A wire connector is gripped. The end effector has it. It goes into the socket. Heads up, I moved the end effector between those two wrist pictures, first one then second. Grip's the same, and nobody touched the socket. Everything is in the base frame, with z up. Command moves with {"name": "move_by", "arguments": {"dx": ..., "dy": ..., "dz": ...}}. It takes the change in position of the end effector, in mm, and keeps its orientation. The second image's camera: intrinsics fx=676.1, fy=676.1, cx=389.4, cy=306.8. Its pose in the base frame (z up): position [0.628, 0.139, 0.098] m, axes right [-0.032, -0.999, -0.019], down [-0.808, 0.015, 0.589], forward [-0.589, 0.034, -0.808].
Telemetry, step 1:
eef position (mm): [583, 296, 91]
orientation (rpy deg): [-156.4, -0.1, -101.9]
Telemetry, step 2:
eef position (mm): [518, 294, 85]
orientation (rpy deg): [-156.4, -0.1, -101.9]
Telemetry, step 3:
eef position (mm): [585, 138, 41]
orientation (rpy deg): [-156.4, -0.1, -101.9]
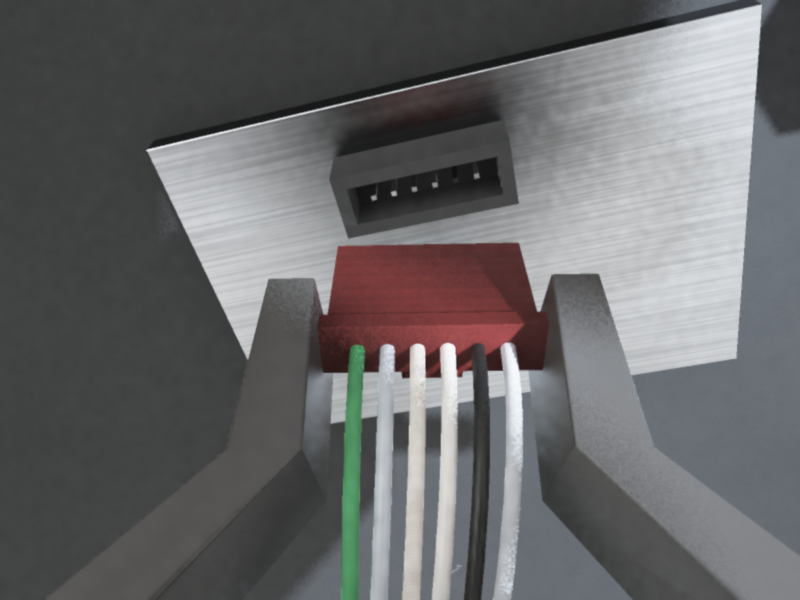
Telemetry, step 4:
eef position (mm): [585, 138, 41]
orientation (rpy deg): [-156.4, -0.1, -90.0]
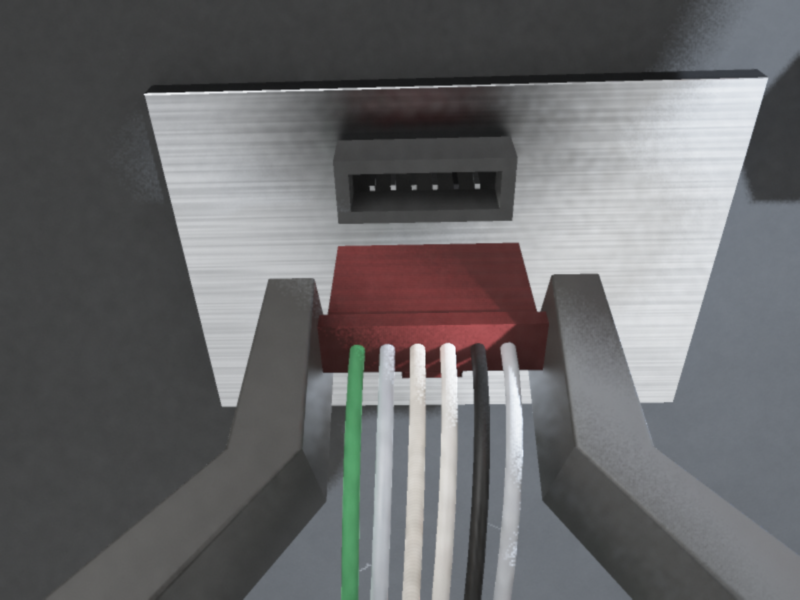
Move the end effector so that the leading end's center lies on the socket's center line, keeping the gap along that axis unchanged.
{"name": "move_by", "arguments": {"dx": 0, "dy": 0, "dz": 0}}
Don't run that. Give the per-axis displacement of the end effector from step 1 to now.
[2, -158, -50]
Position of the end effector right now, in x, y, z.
[585, 138, 41]
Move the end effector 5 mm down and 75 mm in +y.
{"name": "move_by", "arguments": {"dx": 0, "dy": 75, "dz": -5}}
